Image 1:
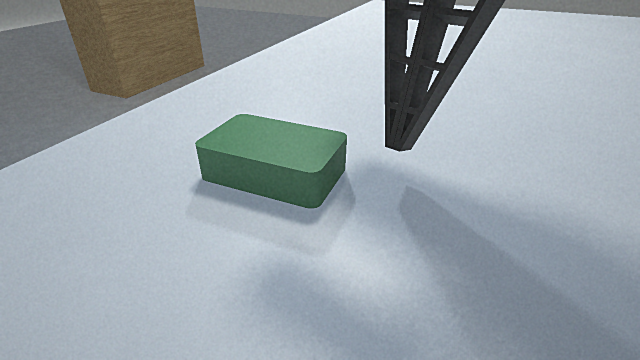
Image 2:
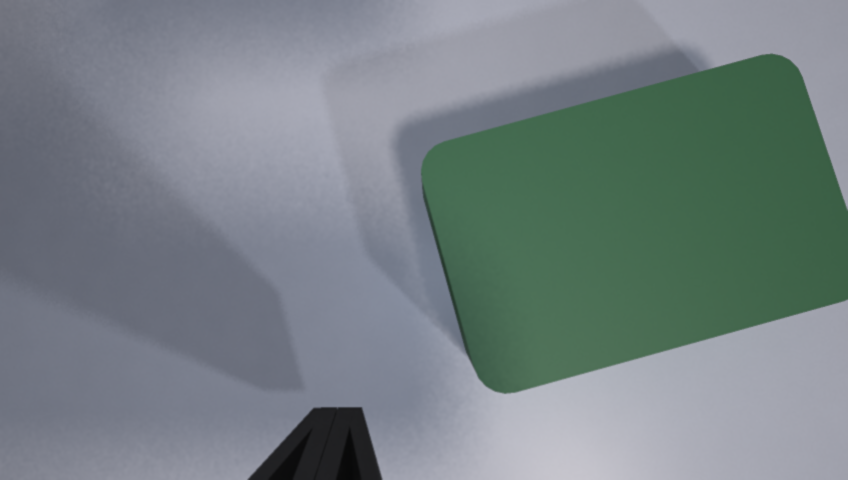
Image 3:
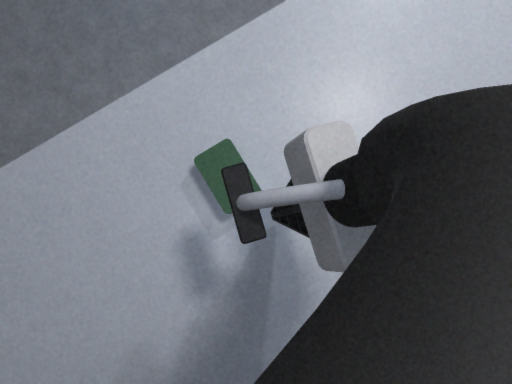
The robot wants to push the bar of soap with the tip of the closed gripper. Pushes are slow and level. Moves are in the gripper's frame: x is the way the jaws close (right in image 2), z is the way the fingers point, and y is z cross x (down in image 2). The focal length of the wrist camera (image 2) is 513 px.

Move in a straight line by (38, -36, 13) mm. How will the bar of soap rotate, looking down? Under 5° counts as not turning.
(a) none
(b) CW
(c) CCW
b

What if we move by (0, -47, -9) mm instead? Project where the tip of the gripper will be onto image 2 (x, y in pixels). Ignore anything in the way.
(313, 227)

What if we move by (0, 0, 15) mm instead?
(351, 402)
